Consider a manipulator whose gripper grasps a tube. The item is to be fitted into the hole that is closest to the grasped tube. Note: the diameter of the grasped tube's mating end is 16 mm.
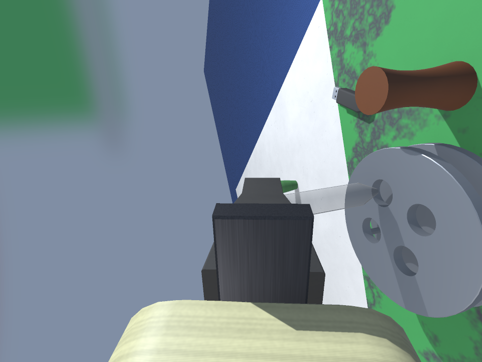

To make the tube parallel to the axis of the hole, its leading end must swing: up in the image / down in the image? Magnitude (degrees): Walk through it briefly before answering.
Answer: Leading end at [376, 191]
50 mm back along its center line: [313, 202]
If it were straight, that would be at [313, 201]
The difference has a component of 0.3 px down in the image
At about 1.53 px/mm, that's 0.3 / 1.53 = 0.2 mm
Its back end leans asin(0.2 / 50) = 0° that way
Answer: 0°
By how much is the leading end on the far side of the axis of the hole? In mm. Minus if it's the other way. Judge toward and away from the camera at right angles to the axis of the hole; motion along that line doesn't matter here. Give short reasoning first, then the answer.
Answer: Leading end at [376, 191], hole at [381, 193]
Gap along the axis ≈ 1.1 mm
Pushed straight in, it lands at [377, 191]
Its miss has a component of 3.2 px away from the camera
Scale that way ≈ 1.03 px/mm
Offset = 3.2 / 1.03 = 3.1 mm
Answer: 3.1
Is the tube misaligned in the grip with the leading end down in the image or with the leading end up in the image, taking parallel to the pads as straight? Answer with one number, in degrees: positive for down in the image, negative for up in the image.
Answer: 0
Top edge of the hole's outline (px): [378, 179]
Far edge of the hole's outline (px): [372, 194]
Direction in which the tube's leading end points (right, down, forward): [0.96, -0.13, 0.26]
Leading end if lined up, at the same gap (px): [380, 193]
